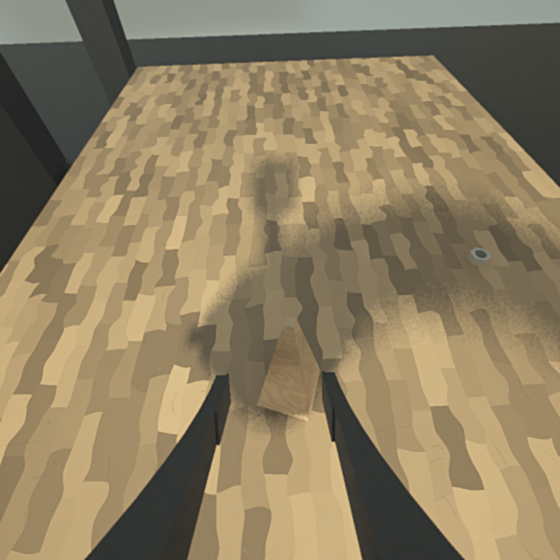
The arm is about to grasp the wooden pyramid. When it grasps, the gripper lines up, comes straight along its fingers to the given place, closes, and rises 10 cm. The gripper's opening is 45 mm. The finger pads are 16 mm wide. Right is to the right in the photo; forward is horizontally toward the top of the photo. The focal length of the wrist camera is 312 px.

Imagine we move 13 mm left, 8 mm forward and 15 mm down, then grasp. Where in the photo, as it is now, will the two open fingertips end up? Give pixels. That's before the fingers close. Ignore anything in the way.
(211, 382) and (294, 380)

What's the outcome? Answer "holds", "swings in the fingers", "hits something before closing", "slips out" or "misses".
hits something before closing
